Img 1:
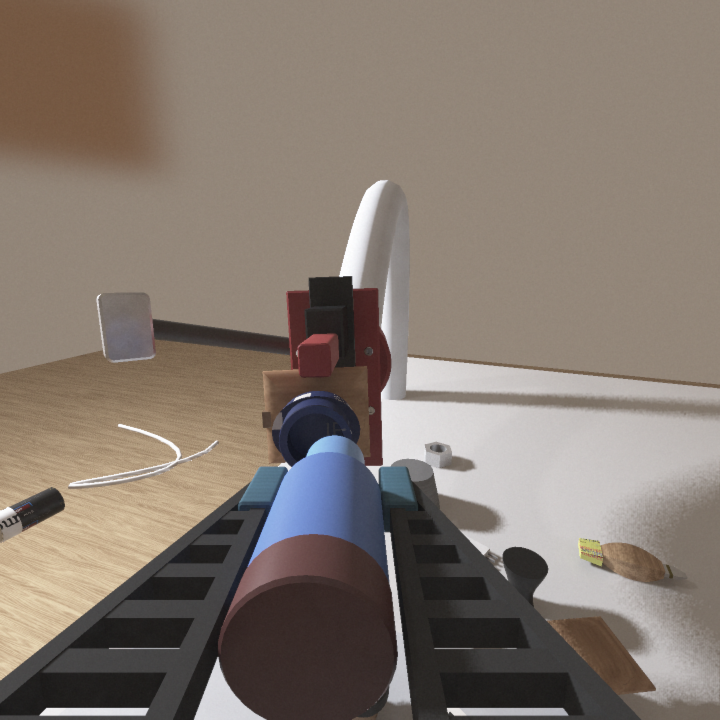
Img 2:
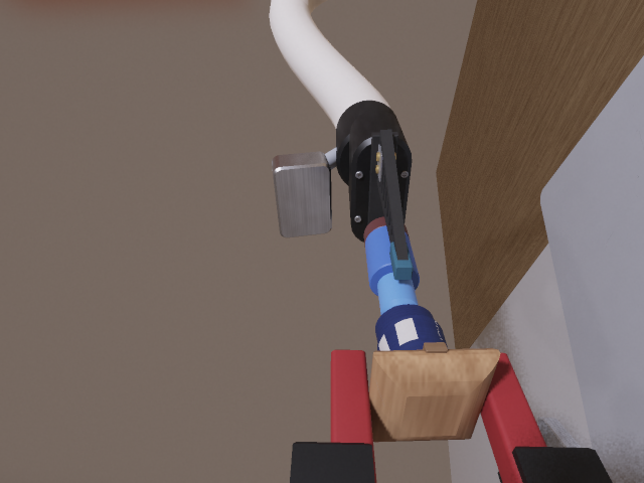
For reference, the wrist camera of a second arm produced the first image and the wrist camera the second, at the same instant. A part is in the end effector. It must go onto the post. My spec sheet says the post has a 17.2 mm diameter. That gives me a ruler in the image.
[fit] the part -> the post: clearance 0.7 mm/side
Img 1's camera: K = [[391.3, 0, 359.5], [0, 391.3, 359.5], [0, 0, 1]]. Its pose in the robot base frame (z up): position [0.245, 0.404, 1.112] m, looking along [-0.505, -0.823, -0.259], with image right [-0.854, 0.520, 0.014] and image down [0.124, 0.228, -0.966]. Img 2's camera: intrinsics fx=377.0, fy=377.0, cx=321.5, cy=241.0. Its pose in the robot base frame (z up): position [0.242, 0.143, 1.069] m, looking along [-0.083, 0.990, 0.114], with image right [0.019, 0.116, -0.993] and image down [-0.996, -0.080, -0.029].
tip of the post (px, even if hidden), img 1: (335, 460)
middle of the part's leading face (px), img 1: (315, 440)
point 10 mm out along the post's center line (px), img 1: (337, 447)
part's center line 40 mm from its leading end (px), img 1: (318, 411)
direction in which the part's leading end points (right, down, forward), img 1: [0.09, 0.12, -0.99]
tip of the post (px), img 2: (400, 315)
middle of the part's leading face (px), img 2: (404, 326)
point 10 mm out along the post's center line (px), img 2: (403, 332)
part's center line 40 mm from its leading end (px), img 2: (432, 415)
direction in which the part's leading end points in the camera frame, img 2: [-0.03, -0.52, 0.86]
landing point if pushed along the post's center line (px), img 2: (400, 303)
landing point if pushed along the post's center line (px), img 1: (310, 457)
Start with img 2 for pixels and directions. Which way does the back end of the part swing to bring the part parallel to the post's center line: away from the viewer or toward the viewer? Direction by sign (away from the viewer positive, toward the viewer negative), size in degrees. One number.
4
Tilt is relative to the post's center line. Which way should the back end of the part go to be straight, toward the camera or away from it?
Away from the camera, by 4°.
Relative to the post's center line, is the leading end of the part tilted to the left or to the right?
left
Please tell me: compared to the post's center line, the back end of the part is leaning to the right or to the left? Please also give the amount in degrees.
right, 5 degrees
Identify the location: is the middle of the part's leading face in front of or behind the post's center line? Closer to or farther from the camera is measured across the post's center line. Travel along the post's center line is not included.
in front
